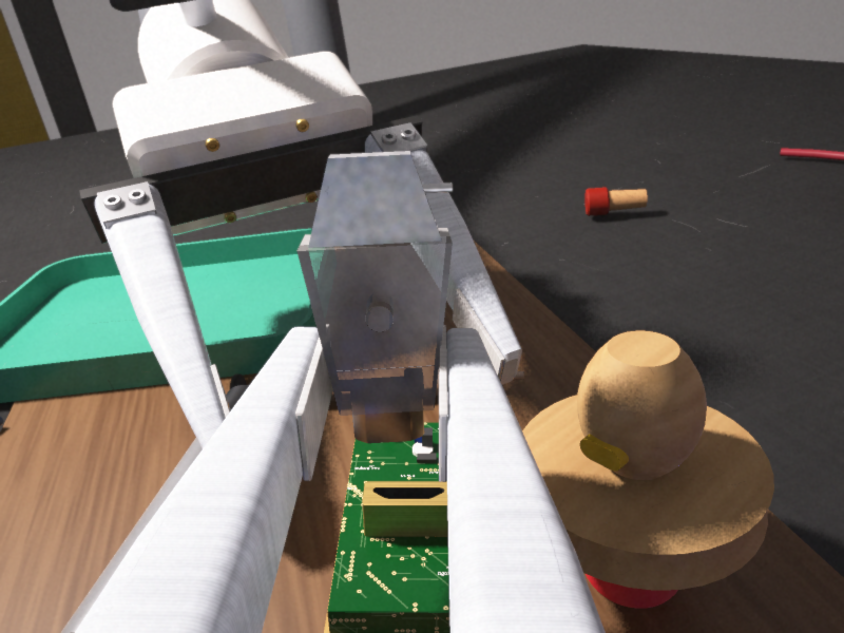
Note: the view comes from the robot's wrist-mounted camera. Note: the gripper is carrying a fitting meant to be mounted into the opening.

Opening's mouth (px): (408, 493)
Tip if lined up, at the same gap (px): (407, 427)
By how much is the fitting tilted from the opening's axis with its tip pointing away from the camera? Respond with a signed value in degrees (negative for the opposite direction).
-7
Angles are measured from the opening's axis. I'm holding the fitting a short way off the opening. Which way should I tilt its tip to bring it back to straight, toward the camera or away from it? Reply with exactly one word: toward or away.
away
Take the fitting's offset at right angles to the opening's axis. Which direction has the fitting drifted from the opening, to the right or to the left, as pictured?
It has drifted to the left.
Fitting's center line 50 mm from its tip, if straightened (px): (381, 218)
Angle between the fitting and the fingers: 97°
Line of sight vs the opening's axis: 47°
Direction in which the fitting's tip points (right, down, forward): [0.04, 0.93, 0.36]
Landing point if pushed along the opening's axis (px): (392, 506)
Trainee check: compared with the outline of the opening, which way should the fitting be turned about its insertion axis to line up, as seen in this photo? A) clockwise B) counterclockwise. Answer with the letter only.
A
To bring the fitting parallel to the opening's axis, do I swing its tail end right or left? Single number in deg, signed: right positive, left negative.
+2
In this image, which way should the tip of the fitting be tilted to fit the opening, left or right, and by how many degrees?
Left, 2 degrees
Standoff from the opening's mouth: 19 mm
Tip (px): (389, 439)
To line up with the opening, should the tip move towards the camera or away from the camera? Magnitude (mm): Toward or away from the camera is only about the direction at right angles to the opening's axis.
Away, 4 mm
